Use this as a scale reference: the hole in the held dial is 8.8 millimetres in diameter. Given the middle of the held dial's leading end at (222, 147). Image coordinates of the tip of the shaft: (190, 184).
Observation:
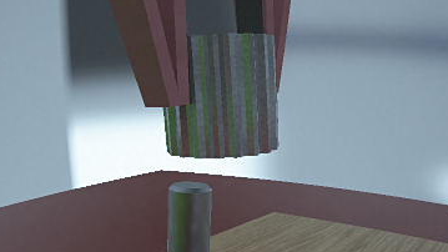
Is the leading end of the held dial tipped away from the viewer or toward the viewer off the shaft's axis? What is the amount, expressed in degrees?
4.3° away

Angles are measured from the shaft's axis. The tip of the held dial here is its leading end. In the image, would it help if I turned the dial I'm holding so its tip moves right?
No

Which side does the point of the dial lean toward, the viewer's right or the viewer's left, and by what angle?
The viewer's right, 5.5°

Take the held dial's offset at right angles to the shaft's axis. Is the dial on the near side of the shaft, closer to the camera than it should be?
Yes

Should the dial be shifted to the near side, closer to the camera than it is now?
No
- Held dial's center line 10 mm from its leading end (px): (219, 92)
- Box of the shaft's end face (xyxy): [172, 181, 208, 188]
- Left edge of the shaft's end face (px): (172, 184)
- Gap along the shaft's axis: 8 mm
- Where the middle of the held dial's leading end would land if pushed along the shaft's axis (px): (220, 191)
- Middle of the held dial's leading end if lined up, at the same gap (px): (191, 144)
